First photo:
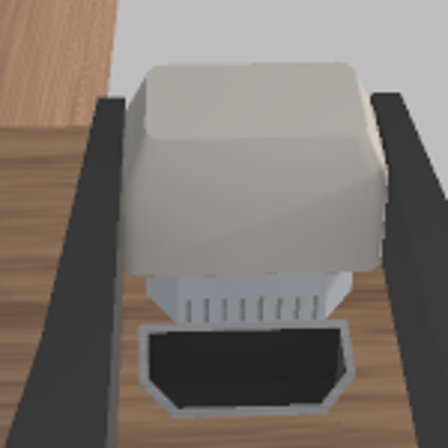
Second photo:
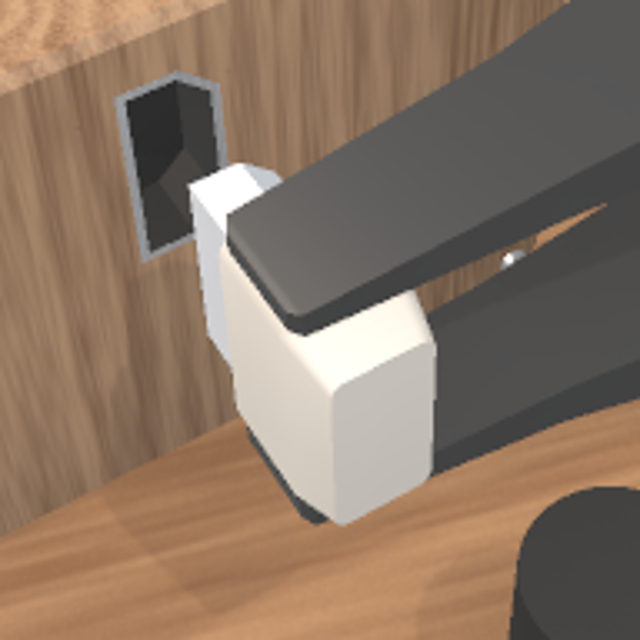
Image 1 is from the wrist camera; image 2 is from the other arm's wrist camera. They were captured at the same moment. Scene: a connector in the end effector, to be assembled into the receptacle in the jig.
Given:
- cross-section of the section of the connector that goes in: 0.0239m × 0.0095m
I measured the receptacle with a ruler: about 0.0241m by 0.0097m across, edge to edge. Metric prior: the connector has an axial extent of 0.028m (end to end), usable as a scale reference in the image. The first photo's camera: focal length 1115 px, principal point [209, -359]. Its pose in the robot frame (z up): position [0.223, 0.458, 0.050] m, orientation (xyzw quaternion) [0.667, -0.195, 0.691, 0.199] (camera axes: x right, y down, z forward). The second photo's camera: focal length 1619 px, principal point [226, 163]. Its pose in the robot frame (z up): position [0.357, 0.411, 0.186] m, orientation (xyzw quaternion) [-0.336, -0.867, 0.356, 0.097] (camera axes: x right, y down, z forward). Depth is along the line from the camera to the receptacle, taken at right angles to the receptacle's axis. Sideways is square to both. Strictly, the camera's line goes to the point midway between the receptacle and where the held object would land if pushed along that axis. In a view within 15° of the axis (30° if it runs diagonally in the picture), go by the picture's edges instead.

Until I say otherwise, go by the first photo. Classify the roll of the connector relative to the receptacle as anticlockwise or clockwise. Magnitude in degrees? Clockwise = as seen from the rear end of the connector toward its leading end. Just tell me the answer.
0°
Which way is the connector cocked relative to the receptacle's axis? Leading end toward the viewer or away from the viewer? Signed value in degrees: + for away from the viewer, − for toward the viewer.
0
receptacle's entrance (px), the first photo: [246, 367]
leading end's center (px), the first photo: [248, 286]
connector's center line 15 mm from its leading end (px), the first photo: [251, 188]
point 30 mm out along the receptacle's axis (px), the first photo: [251, 177]
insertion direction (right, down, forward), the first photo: [-0.01, 0.94, 0.35]
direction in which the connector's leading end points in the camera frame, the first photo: [-0.01, 0.94, 0.35]
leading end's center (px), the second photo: [238, 243]
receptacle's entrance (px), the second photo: [177, 163]
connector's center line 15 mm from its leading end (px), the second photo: [313, 343]
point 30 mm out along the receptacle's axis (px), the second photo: [321, 354]
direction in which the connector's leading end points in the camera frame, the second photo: [-0.48, -0.62, 0.62]
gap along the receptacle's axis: 13.4 mm
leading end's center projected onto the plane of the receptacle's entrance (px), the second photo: [178, 163]
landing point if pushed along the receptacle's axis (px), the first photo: [246, 367]
